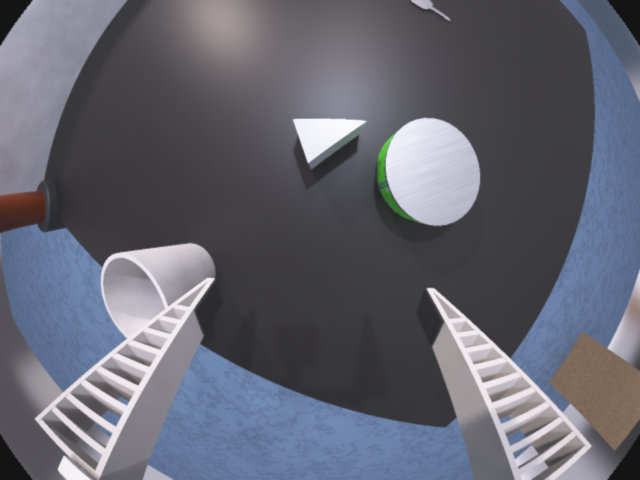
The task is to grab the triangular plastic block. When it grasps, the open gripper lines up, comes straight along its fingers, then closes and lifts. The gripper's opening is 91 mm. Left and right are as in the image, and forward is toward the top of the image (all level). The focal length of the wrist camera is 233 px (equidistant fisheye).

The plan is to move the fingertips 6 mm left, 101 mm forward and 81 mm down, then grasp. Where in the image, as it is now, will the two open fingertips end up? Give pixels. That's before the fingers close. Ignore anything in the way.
[255, 124] and [373, 127]

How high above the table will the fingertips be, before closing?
28 mm

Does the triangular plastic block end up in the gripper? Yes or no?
Yes
